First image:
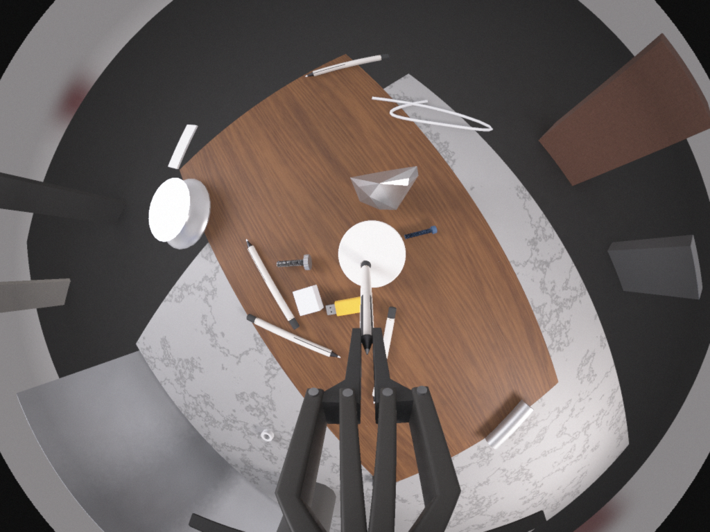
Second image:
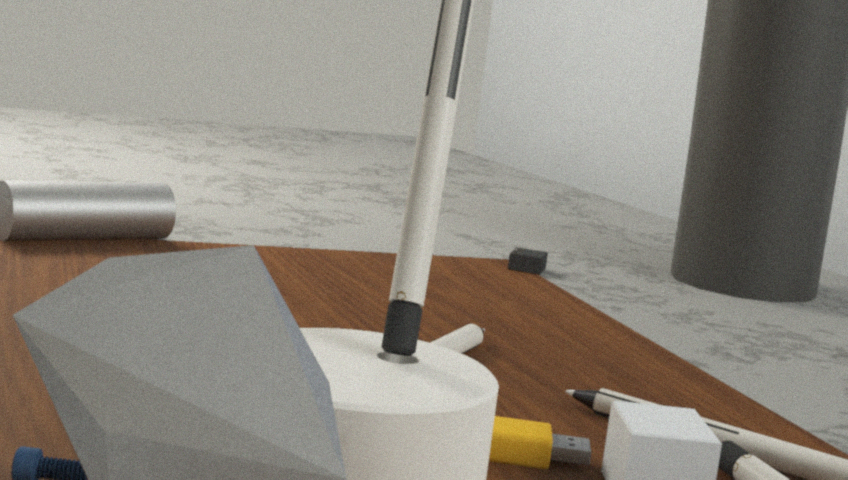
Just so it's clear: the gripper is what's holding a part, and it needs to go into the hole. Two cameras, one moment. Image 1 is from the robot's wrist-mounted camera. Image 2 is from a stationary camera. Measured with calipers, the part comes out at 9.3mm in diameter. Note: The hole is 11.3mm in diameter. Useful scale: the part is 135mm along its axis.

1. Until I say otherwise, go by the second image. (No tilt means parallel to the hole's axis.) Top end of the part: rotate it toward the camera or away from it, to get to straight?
Toward
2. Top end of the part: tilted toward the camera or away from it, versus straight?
Away
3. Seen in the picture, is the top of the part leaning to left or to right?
right
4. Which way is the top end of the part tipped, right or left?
It's tipped right.
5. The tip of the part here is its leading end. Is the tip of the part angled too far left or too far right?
Too far left
